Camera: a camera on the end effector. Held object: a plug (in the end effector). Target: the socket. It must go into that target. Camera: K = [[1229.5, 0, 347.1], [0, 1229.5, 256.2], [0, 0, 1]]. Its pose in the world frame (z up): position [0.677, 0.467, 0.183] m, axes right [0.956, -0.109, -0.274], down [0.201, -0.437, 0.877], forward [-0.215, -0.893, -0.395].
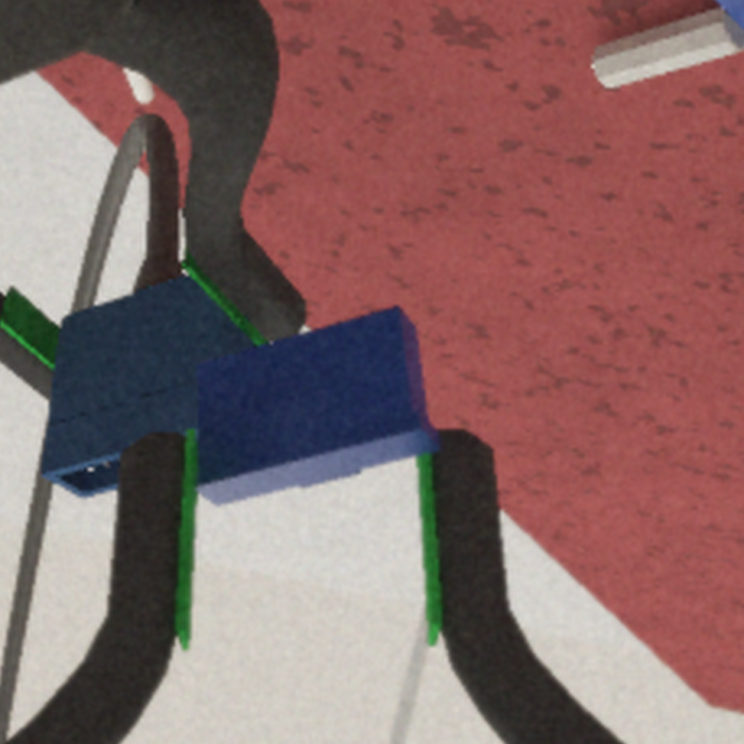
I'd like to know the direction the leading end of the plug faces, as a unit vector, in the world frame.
[-0.37, -0.13, -0.92]
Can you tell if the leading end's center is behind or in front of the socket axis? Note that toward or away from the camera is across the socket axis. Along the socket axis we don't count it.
In front
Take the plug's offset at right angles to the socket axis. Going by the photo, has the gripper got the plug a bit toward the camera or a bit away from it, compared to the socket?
A bit toward the camera, 31.2 mm.
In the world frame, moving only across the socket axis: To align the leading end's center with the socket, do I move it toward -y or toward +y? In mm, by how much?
-y, 26.2 mm
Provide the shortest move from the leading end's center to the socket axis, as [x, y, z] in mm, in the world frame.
[-21.3, -26.2, 11.5]
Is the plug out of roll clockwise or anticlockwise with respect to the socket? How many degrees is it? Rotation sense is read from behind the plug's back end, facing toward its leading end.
Clockwise, 5.2°
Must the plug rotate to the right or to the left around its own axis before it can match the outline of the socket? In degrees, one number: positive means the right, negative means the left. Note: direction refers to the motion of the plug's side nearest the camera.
-5.2
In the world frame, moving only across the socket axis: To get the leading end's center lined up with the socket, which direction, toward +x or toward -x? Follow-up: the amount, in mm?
-x, 21.3 mm
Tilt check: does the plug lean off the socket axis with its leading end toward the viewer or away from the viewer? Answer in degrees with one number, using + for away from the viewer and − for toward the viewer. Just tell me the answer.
-0.9
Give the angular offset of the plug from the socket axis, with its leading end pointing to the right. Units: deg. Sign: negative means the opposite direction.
-3.7
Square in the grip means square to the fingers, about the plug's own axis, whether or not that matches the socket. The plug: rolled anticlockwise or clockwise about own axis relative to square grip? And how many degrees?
Anticlockwise, 24.3°
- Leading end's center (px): x=305, y=343
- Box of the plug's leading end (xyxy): [197, 302, 416, 381]
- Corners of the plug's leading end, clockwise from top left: x=197, y=361, x=399, y=302, x=416, y=325, x=219, y=381
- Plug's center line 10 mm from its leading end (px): x=311, y=429
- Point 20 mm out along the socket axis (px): x=133, y=622
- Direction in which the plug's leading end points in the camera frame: [-0.08, -0.82, 0.56]
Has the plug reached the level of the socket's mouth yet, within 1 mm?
Yes
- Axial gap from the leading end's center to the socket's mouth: 0.8 mm
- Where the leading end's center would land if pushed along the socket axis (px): x=305, y=337
